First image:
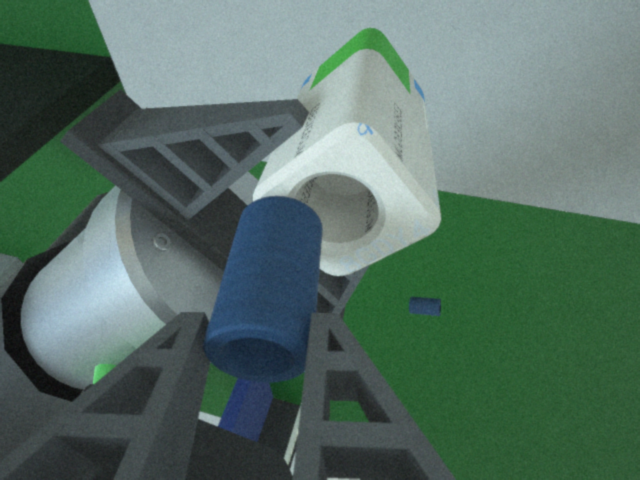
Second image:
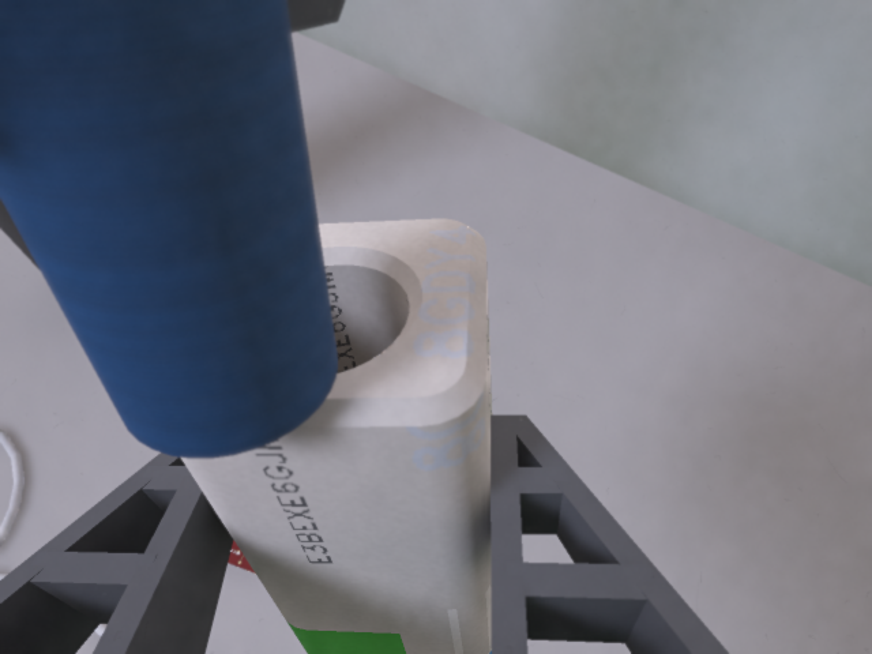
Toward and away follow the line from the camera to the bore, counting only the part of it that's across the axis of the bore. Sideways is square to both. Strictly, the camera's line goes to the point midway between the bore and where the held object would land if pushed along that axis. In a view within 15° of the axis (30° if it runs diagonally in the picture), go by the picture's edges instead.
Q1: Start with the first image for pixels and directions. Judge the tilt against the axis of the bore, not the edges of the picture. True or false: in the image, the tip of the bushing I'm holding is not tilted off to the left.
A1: False
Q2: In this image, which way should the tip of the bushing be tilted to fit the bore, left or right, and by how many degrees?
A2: Right, 5 degrees
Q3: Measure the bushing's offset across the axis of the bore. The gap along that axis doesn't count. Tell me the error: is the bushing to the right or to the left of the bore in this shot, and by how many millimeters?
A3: To the left, 10.2 millimeters
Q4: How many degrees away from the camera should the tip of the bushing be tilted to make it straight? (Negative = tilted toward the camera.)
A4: 3°
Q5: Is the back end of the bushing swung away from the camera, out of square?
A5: Yes
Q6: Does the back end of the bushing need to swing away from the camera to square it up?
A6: No
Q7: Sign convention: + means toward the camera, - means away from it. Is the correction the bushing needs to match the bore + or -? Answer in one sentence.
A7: The correction is +.
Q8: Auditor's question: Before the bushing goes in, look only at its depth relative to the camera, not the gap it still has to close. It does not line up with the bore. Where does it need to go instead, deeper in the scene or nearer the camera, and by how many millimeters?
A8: Nearer the camera, 5.9 mm
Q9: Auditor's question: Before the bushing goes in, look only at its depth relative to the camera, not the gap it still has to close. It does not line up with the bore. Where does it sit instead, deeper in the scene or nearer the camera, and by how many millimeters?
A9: Deeper in the scene, 5.9 mm
